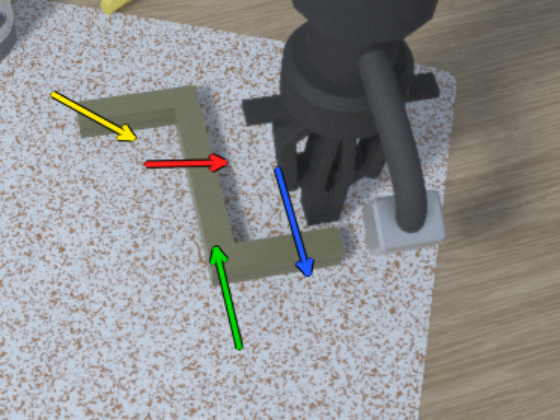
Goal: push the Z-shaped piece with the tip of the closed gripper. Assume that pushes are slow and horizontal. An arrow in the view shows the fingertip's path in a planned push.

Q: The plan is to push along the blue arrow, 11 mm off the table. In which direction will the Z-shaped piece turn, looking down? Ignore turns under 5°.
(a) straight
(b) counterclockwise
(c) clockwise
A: c
